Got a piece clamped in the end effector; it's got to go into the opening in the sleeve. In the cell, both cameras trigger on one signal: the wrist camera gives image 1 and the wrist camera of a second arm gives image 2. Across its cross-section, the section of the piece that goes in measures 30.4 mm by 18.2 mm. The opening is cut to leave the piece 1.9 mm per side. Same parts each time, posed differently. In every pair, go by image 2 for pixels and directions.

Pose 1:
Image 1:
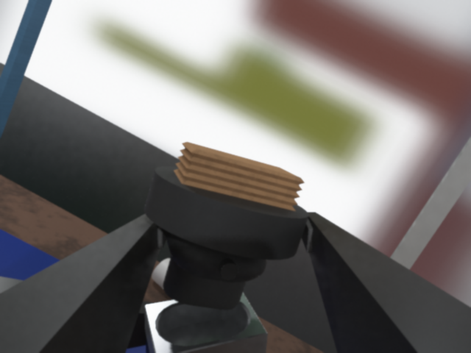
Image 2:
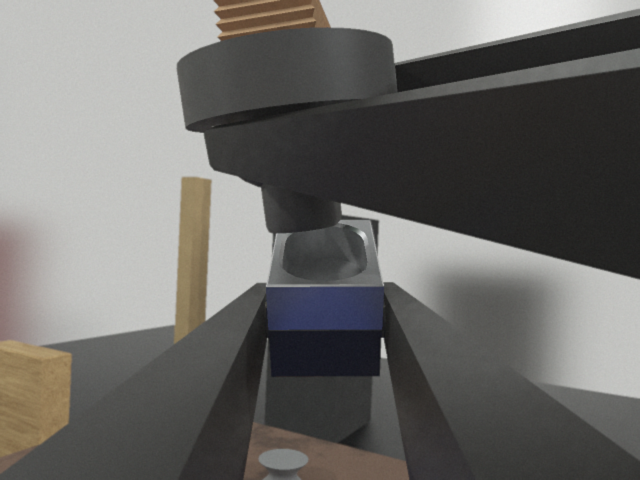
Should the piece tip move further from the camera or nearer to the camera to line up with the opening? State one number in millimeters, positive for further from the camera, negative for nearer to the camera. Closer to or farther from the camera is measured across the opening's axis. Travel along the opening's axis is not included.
-0.1
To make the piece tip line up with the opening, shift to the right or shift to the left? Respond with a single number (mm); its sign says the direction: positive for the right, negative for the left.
4.8
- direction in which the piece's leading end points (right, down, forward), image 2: [0.12, 0.98, 0.13]

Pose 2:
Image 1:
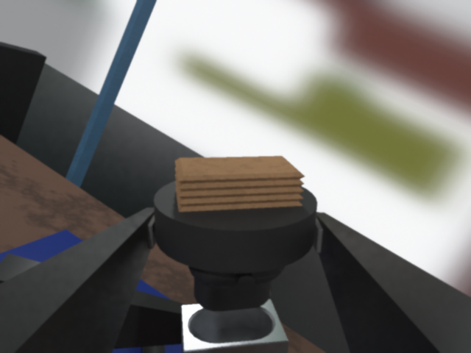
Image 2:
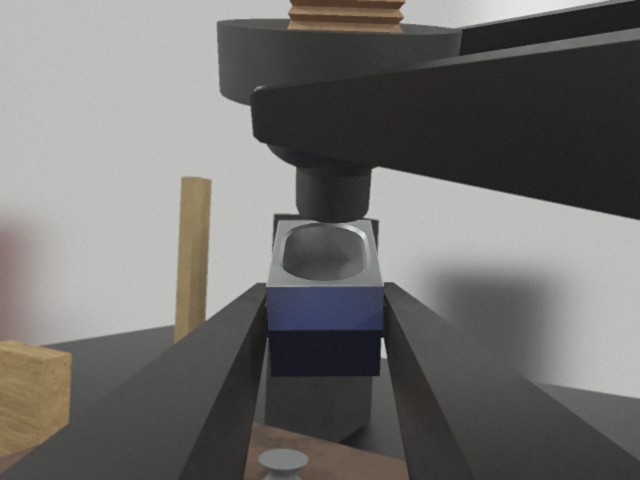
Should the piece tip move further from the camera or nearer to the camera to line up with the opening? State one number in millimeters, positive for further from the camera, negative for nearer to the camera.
0.1
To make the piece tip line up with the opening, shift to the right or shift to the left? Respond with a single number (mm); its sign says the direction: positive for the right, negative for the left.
-1.7
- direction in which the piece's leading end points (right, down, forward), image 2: [-0.03, 0.91, 0.42]

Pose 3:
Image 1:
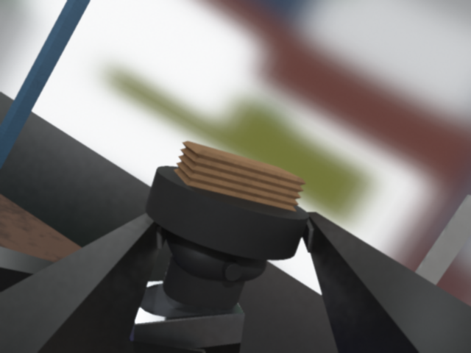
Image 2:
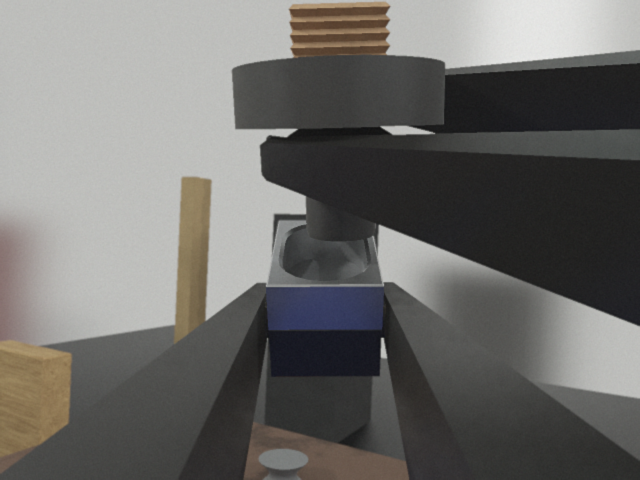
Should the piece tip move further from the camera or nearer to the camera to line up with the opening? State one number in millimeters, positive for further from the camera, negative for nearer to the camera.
-5.0
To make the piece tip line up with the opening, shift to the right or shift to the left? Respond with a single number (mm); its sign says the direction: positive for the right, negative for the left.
-4.3
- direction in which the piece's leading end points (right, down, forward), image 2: [0.03, 0.98, 0.22]

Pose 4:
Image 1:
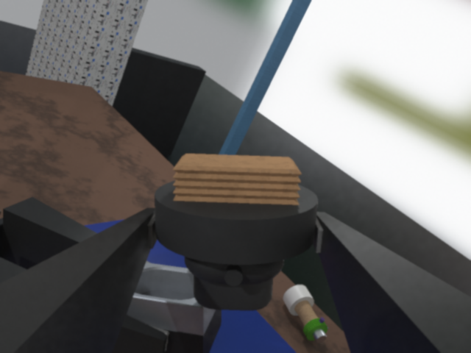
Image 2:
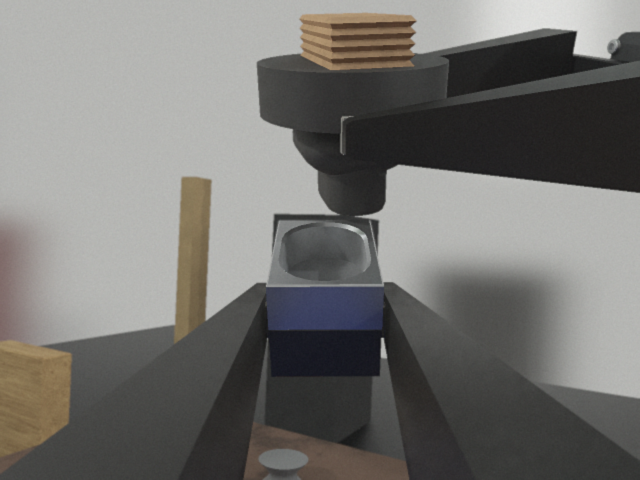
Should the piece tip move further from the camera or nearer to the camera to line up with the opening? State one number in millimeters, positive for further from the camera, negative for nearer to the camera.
-30.3
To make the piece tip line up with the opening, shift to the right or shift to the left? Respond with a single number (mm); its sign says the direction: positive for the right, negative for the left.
-7.4
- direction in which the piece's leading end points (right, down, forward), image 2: [0.02, 0.91, 0.41]
